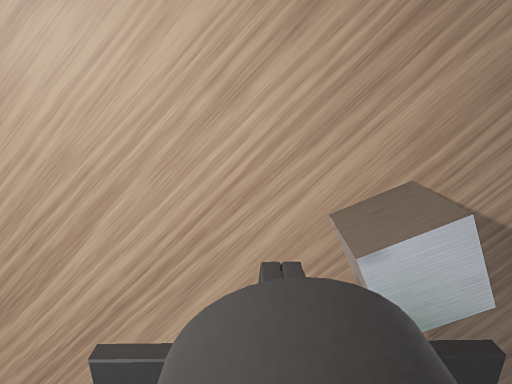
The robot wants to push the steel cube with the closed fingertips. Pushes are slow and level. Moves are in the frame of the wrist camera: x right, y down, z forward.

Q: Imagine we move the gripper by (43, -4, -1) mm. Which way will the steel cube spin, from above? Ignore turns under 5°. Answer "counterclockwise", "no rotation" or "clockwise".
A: clockwise

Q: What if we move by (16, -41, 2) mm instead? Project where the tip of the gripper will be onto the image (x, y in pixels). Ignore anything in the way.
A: (318, 177)

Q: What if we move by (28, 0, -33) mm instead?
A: (379, 305)
